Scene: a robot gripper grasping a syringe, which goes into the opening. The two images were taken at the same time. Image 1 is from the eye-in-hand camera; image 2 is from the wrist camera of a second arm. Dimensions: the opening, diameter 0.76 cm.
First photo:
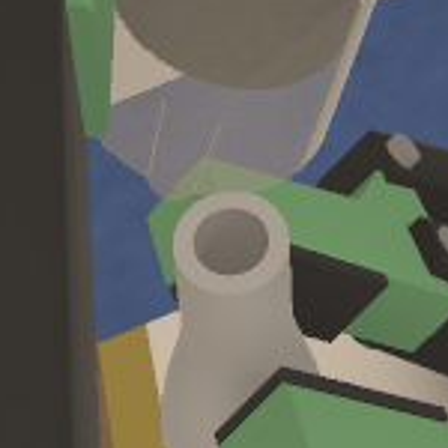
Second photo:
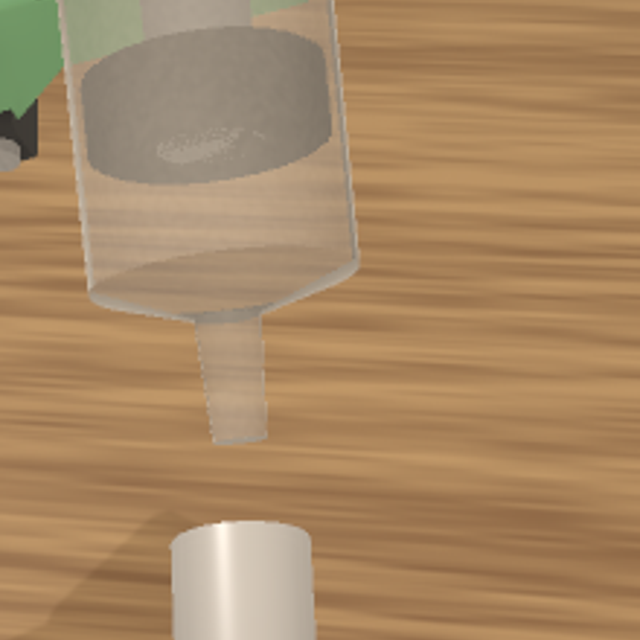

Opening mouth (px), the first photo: (230, 241)
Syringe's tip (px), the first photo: (172, 179)
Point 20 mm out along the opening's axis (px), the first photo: (220, 106)
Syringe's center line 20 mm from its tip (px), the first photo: (216, 35)
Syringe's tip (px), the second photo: (240, 440)
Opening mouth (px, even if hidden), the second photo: (240, 542)
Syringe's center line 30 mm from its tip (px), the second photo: (204, 98)
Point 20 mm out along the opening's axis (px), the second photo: (230, 320)
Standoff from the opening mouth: 1.10 cm
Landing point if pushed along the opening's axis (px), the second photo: (245, 560)
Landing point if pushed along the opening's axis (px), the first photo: (179, 251)
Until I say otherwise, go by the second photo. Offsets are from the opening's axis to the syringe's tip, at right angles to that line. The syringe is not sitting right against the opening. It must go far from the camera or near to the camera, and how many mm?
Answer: Near to the camera, by 5.2 mm.
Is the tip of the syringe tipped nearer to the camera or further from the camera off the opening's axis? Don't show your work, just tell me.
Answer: Further
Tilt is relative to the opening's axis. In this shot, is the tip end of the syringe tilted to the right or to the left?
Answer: It's tilted to the right.
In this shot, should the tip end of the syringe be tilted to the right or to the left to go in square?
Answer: It should be tilted to the left.
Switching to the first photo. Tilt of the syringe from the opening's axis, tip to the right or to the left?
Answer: Left
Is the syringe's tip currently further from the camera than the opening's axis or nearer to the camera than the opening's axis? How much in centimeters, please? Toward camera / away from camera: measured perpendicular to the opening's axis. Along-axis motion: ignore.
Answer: Nearer, 0.05 cm
